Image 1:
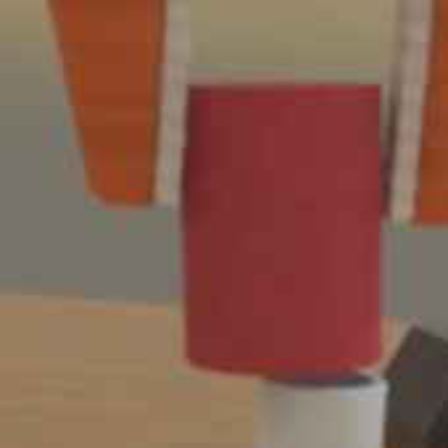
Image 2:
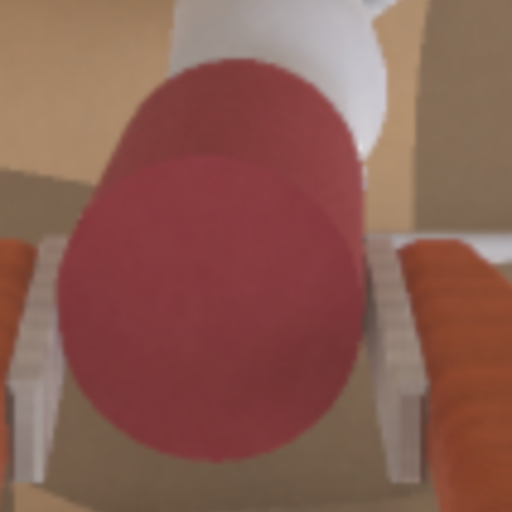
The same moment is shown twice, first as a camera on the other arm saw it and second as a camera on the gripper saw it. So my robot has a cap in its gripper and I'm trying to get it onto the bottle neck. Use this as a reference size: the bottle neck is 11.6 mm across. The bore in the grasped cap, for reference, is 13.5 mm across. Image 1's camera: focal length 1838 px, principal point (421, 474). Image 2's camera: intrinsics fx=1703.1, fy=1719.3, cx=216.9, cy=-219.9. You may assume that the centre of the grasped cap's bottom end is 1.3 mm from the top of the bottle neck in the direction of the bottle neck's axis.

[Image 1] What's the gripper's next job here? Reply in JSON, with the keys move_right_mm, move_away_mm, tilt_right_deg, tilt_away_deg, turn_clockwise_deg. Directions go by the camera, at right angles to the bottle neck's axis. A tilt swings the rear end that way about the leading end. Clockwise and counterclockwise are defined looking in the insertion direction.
{"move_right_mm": 3.7, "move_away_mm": -0.2, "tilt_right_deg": 5, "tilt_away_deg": -2, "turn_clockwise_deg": 0}
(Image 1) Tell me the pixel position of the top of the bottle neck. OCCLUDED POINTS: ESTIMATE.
(323, 376)
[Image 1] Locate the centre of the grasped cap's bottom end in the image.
(284, 359)
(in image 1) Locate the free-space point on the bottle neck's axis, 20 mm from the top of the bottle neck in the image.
(340, 157)
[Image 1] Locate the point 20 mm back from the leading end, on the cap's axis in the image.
(280, 137)
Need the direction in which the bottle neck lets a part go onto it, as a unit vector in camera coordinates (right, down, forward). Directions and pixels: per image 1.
[-0.09, 0.96, 0.26]
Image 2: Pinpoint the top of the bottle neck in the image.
(287, 186)
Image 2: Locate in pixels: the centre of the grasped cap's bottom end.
(238, 181)
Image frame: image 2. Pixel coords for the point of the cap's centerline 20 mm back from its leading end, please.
(214, 281)
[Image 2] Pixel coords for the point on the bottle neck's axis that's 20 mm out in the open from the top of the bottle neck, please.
(300, 300)
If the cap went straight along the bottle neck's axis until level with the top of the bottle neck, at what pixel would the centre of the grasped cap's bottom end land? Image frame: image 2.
(238, 175)
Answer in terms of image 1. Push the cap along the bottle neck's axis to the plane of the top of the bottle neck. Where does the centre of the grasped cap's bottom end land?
(283, 373)
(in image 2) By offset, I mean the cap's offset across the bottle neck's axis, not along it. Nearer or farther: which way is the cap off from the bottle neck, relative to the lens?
Nearer
